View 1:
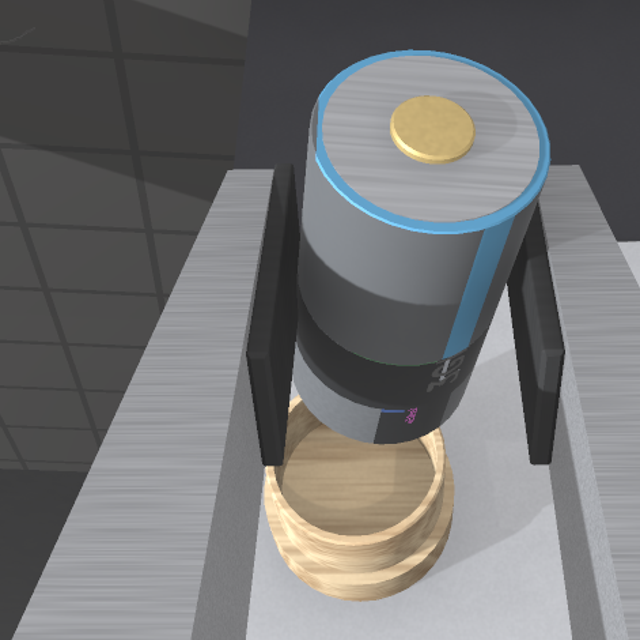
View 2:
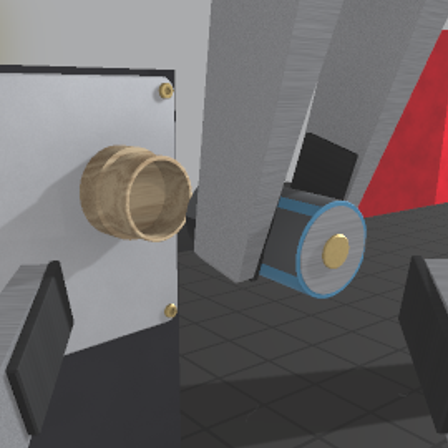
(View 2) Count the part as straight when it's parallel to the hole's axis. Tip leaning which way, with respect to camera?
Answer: Away from the camera.

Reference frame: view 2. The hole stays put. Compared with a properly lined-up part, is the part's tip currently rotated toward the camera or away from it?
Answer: The tip is rotated 7° away from the camera.

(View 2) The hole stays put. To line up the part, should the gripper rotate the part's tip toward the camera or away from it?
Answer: Rotate the tip 7° toward the camera.

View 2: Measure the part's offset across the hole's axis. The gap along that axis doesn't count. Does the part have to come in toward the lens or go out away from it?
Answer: out

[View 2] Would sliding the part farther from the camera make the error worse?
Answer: No

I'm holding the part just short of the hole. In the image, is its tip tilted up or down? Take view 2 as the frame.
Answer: Up

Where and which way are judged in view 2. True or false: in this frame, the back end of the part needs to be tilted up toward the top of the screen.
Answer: True
